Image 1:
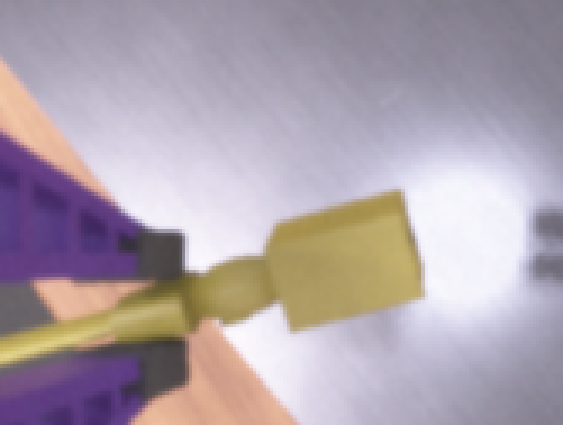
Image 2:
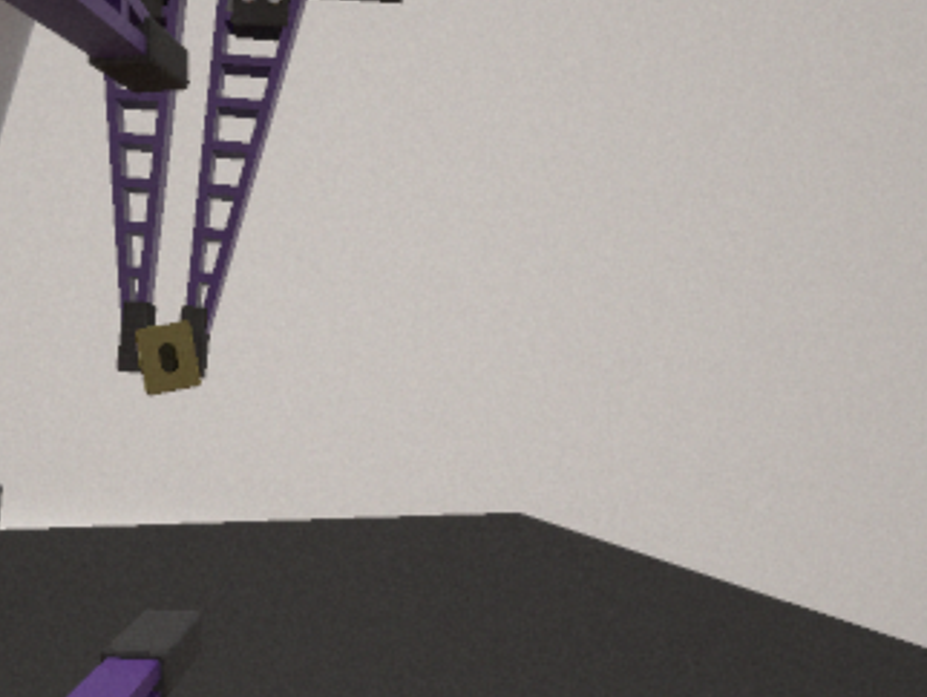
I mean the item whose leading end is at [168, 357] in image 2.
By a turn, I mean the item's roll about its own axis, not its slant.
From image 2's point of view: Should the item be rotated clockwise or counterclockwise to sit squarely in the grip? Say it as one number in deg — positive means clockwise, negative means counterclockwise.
16.6
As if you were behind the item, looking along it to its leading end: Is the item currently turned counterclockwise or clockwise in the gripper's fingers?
clockwise
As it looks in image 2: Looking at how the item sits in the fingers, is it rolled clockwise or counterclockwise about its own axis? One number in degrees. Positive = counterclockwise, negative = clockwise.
16.6
